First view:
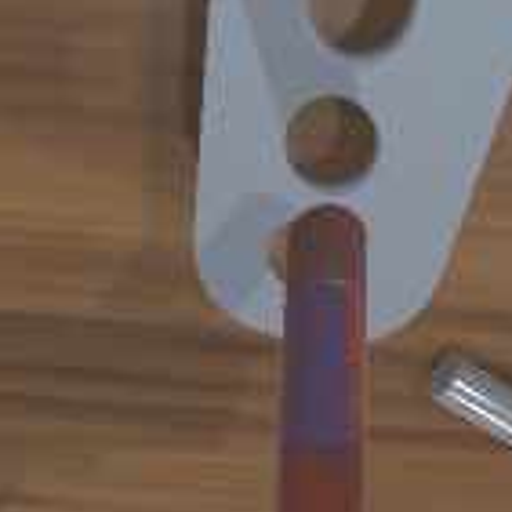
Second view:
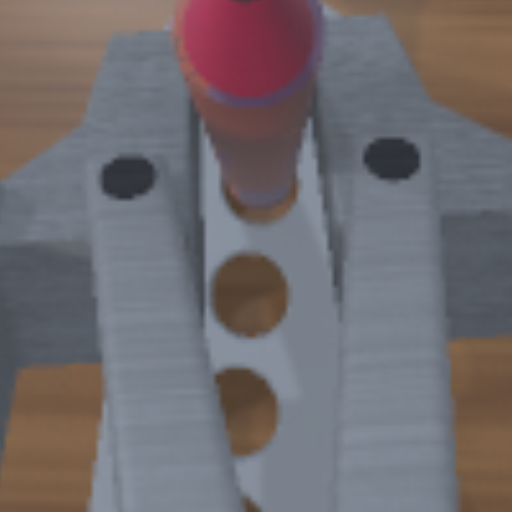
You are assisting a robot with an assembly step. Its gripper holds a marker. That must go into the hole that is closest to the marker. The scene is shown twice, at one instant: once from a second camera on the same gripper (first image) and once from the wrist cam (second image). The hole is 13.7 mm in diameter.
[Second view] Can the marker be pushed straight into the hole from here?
Yes. It's lined up and straight, so slide it straight in.
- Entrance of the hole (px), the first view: (329, 148)
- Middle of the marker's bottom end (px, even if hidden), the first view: (327, 237)
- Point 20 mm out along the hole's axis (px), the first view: (326, 251)
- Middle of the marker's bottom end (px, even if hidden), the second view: (260, 174)
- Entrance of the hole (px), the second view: (260, 183)
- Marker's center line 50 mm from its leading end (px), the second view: (257, 141)
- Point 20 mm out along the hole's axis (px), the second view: (260, 174)
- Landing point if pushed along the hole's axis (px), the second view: (260, 182)
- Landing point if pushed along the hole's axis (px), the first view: (329, 150)
